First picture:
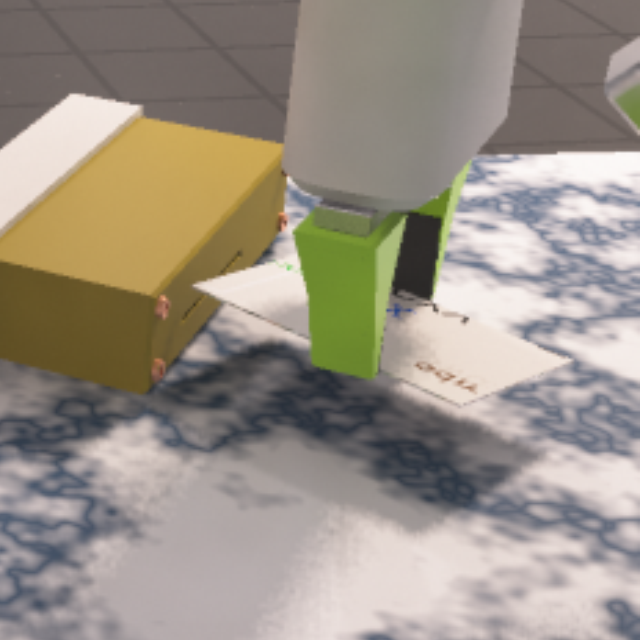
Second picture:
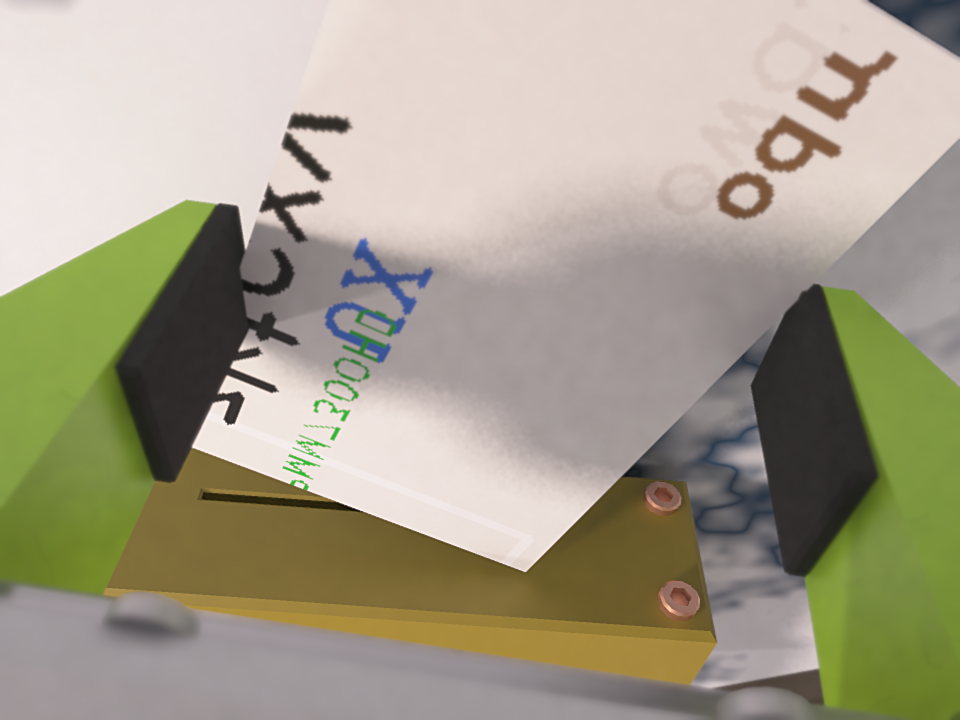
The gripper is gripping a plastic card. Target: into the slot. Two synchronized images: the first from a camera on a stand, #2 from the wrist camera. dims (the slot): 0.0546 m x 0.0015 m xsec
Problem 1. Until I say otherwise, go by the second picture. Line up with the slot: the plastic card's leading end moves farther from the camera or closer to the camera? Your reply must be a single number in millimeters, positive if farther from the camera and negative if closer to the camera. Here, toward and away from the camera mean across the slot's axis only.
8

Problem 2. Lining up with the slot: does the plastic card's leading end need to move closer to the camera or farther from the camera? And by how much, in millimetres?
8 mm farther

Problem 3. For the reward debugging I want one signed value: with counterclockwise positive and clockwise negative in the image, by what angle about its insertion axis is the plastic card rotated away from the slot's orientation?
-4.9°

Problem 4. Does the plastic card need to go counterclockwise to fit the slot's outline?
Yes

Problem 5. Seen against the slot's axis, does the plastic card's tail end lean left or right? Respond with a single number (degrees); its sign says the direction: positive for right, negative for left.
20.8

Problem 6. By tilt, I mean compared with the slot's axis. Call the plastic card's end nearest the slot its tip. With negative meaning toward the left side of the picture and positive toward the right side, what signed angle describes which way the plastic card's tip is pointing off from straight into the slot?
-20.8°

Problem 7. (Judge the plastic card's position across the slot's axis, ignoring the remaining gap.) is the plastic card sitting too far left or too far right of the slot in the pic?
too far left

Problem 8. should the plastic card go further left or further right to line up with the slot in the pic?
further right

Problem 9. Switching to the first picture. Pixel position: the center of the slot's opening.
(212, 285)

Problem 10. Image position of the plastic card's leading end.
(250, 269)

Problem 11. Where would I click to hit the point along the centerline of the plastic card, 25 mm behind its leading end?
(322, 299)

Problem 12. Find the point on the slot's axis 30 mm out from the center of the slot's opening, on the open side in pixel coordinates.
(314, 308)

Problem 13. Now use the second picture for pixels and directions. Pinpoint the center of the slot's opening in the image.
(370, 506)

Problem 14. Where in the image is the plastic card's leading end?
(362, 509)

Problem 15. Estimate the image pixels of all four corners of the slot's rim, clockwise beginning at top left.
(208, 490), (531, 515), (531, 522), (205, 498)

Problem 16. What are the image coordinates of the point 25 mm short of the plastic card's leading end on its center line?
(429, 405)

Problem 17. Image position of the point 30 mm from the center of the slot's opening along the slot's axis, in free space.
(366, 379)

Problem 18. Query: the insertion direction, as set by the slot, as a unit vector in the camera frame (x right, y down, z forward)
[-0.08, 0.71, 0.70]

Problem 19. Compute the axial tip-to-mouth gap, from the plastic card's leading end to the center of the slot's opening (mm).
11

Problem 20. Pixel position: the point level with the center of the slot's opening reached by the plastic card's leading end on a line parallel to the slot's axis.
(363, 548)

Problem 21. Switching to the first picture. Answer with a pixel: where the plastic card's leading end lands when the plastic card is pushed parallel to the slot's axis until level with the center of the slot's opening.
(214, 261)

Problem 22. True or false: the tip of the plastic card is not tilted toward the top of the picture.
False

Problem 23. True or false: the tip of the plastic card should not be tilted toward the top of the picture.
True
